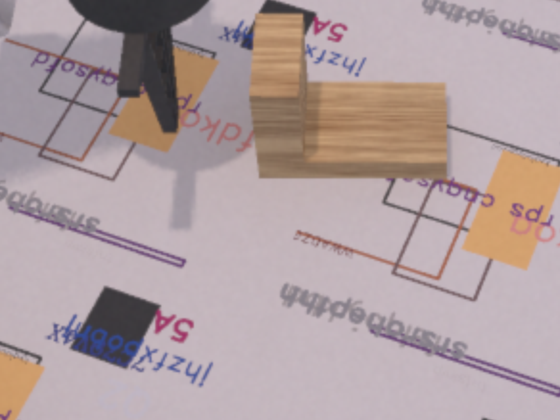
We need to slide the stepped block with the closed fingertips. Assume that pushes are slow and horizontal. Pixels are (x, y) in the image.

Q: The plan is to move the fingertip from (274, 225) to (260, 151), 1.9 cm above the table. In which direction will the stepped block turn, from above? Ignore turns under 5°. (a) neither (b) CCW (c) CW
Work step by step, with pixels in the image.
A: In the image, it goes mostly up.
The center of mass is at (318, 110). Projected to the push's height, it's at (319, 115).
The push's line passes left of the center of mass.
Pushing up, left of the center of mass, turns it clockwise.
Answer: c
